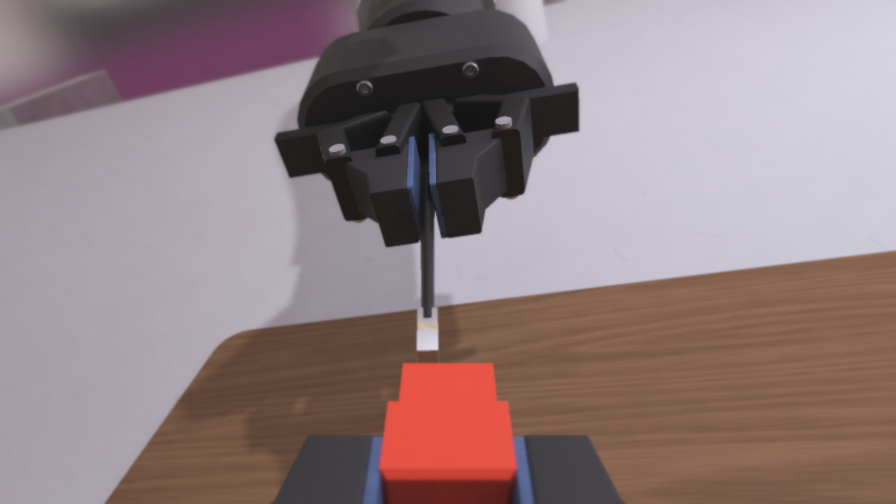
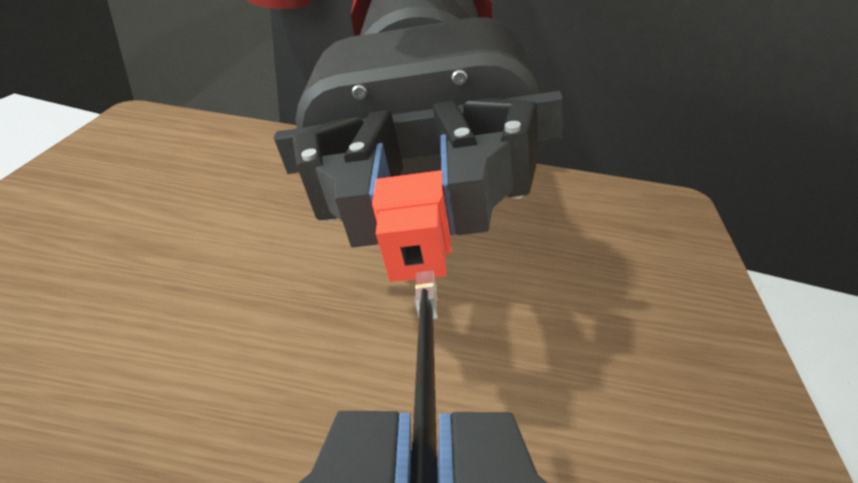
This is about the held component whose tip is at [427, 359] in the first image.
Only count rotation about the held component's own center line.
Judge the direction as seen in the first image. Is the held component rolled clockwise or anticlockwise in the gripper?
Clockwise
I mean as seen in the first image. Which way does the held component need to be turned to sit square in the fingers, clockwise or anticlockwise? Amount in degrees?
10 deg anticlockwise
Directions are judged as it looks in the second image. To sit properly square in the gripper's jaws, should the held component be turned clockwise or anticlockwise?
Clockwise
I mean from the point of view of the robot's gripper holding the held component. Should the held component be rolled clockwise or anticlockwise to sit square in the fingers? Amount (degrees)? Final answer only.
10 deg clockwise
